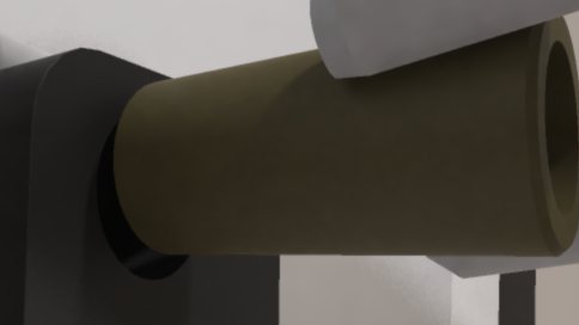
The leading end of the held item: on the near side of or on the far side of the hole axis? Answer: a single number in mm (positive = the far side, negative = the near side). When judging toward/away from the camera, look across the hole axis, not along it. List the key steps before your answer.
Tip at [169, 168], hole at [154, 193]
Gap along the axis ≈ 2.7 mm
Pushed straight in, it lands at [146, 170]
Its miss has a component of 6.0 px to the near side
Scale that way ≈ 6.57 px/mm
Offset = 6.0 / 6.57 = 0.9 mm
Answer: -0.9

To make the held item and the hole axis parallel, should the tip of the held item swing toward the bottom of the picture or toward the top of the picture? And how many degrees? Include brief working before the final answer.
Tip at [169, 168]
20 mm back along its center line: [399, 145]
If it were straight, that would be at [399, 145]
The difference has a component of 0.3 px toward the bottom of the picture
At about 14.16 px/mm, that's 0.3 / 14.16 = 0.0 mm
Its back end leans asin(0.0 / 20) = 0° that way
Answer: 0°

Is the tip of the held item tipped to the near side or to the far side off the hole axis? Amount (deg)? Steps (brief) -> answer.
If it were straight, the held item would be seen about 54° from end-on
It's seen about 54° from end-on
Its back end leans 54 - 54 = 0°
Answer: 0°

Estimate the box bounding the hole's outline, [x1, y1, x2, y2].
[96, 107, 202, 279]

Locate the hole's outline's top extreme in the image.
[147, 107]
